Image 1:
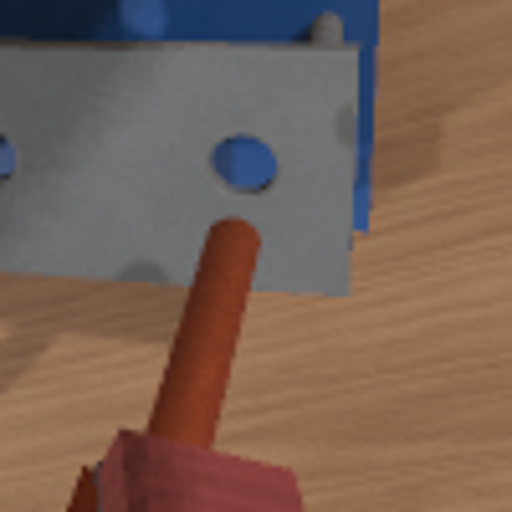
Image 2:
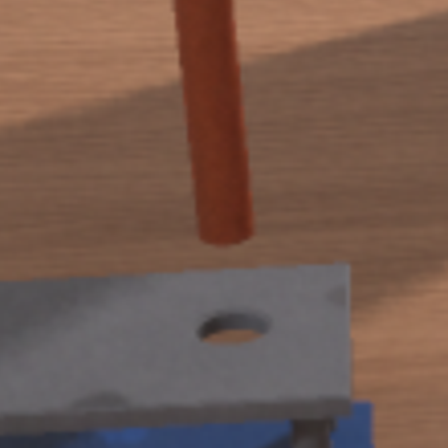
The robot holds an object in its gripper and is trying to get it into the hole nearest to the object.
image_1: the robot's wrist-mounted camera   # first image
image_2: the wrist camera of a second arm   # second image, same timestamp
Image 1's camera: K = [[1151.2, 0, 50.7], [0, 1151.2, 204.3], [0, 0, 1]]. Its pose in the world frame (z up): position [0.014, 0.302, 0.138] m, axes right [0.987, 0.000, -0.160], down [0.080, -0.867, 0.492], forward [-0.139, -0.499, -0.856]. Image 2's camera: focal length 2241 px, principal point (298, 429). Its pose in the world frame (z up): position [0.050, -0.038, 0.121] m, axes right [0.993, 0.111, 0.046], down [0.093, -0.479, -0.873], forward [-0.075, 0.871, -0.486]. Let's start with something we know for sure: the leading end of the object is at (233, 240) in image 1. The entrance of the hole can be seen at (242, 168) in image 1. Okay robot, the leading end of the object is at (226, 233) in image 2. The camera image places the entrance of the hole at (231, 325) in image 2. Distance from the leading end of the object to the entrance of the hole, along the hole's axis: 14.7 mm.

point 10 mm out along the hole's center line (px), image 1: (232, 202)
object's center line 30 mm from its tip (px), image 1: (194, 382)
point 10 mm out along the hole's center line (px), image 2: (225, 256)
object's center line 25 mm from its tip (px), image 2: (207, 47)
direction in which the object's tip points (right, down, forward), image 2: [0.08, 0.86, 0.50]
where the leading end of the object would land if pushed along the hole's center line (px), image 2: (236, 336)
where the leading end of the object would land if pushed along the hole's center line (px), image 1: (247, 188)

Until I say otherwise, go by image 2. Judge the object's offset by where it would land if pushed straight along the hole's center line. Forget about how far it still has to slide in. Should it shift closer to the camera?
No

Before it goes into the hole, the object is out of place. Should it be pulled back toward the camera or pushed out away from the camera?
Pushed out

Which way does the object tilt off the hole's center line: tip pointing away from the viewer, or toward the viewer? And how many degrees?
away, 1°

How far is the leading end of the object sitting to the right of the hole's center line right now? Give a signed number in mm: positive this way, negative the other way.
+0.4

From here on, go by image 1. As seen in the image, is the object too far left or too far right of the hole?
Too far right

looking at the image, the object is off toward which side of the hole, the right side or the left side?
the right side
